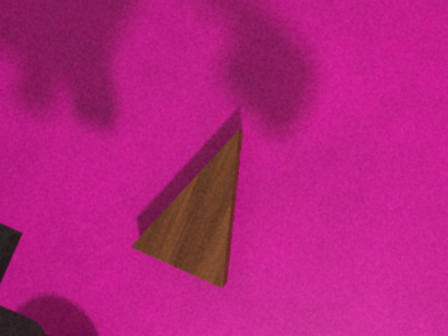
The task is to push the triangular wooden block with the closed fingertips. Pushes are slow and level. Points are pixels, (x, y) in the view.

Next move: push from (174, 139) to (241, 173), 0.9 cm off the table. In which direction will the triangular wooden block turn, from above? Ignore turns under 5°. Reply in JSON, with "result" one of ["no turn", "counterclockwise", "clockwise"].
{"result": "clockwise"}

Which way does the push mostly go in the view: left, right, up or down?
right
